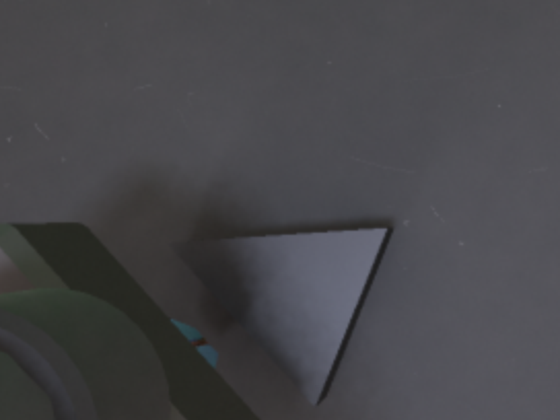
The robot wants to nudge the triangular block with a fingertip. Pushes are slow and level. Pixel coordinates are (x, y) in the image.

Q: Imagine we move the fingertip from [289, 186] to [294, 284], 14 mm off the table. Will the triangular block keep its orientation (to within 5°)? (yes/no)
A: yes
